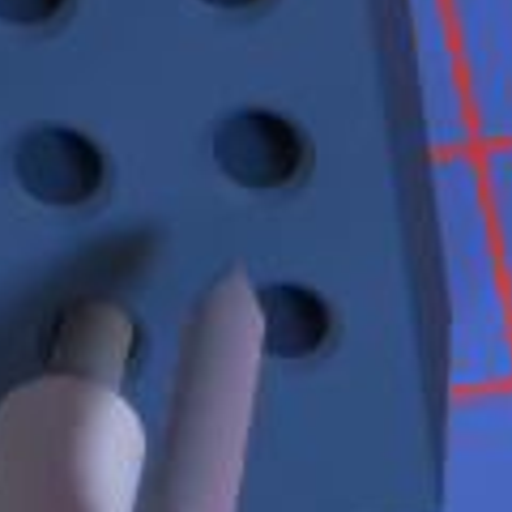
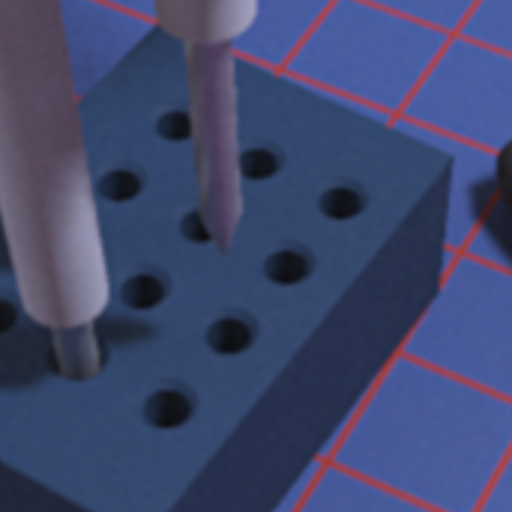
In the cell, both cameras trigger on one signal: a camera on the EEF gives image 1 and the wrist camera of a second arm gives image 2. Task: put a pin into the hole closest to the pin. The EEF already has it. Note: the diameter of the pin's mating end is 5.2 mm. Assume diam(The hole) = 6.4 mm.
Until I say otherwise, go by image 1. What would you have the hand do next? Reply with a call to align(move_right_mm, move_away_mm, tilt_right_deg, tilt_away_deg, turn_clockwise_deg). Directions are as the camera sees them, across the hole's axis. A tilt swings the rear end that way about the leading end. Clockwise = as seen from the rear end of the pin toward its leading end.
align(0.0, 0.1, 0, 0, 0)
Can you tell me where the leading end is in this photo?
(235, 265)
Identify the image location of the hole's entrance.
(256, 156)
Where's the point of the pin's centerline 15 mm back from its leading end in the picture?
(213, 381)
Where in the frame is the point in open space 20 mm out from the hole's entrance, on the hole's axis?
(230, 292)
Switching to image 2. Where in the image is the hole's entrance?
(228, 331)
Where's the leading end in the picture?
(222, 251)
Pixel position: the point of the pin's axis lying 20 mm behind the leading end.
(215, 140)
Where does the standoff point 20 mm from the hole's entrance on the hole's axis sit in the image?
(221, 233)
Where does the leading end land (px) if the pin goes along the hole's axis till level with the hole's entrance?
(228, 330)
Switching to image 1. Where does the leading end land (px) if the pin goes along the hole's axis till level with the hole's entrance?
(256, 155)
